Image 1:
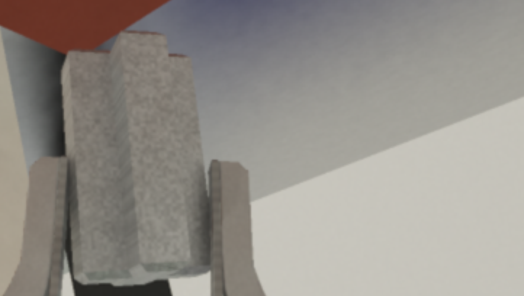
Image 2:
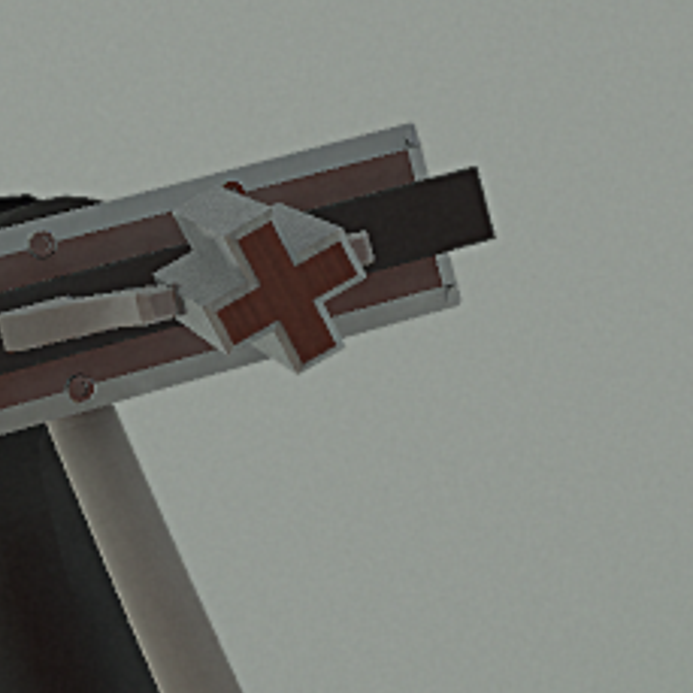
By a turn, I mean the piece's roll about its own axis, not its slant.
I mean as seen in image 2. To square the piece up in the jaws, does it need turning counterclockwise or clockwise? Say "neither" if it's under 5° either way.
clockwise
